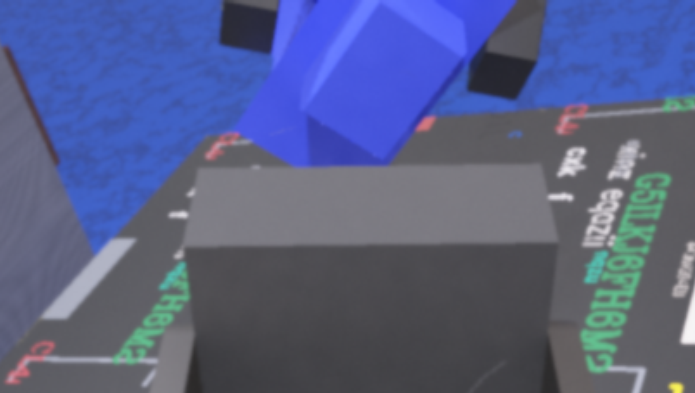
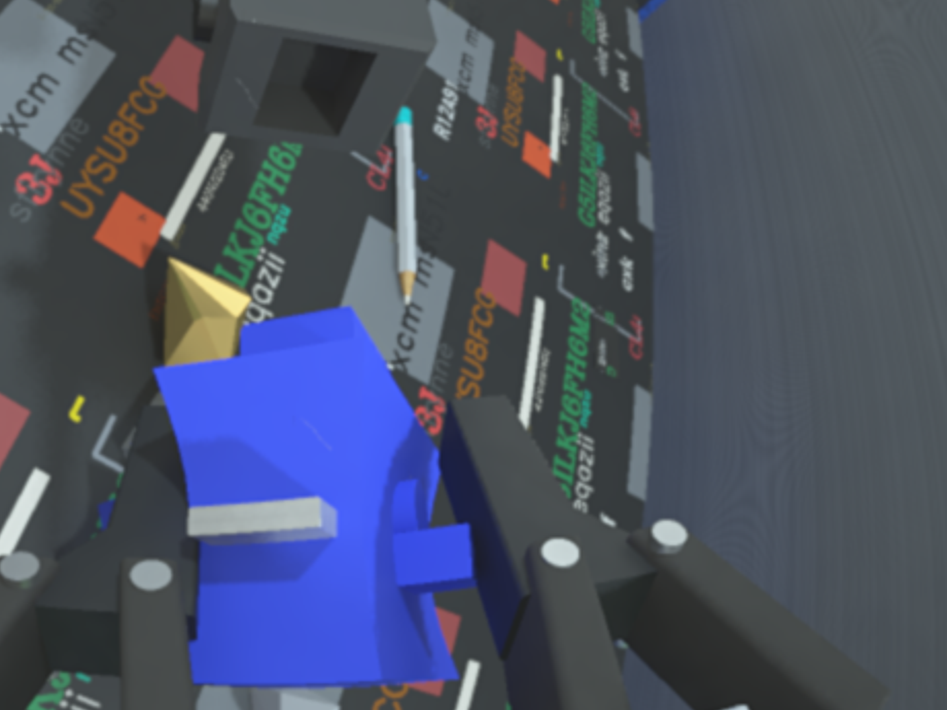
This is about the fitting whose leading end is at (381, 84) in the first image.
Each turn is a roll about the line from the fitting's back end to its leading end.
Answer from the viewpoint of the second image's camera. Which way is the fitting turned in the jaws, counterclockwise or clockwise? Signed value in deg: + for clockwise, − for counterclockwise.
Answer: -23

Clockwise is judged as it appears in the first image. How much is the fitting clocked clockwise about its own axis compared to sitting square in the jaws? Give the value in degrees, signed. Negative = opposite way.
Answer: 23

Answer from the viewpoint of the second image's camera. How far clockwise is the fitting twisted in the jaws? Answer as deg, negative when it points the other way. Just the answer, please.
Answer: -23

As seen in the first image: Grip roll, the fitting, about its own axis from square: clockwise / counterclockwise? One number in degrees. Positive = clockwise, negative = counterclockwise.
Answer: 23
